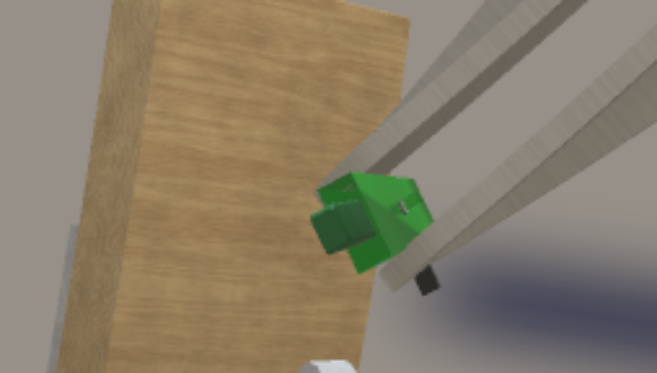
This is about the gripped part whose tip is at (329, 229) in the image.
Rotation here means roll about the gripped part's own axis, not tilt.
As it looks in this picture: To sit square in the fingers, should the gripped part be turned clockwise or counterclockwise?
Counterclockwise
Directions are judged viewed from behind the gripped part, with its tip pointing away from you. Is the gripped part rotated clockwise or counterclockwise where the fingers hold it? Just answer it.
Counterclockwise
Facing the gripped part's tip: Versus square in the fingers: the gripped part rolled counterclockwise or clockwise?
Clockwise
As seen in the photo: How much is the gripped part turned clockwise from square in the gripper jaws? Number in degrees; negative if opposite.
14
